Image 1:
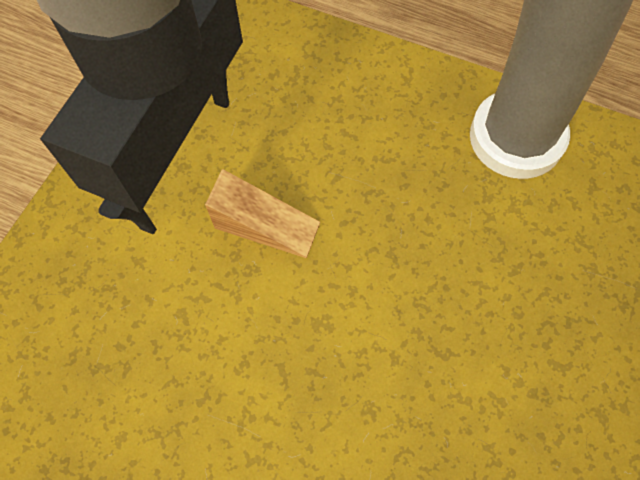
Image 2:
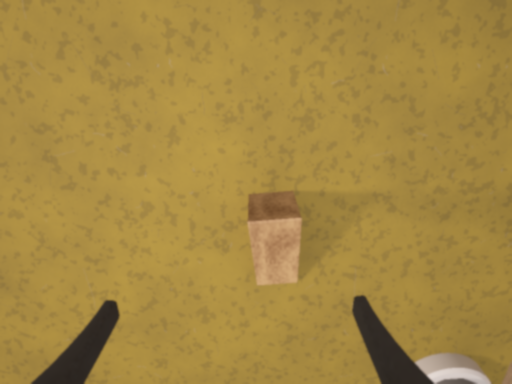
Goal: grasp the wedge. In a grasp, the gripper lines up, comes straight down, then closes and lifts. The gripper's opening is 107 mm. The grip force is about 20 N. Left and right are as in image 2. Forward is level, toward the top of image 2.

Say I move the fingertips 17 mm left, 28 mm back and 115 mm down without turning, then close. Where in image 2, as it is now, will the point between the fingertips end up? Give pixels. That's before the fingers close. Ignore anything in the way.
[222, 234]

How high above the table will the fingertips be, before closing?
10 mm

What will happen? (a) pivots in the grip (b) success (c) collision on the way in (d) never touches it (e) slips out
c

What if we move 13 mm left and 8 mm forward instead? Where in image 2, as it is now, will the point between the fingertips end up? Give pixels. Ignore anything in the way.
[207, 292]

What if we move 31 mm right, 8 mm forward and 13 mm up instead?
[310, 314]

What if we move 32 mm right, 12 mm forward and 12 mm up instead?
[311, 305]

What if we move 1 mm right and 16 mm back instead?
[238, 333]

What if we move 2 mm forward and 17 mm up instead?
[233, 332]

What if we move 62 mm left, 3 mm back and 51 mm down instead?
[137, 251]
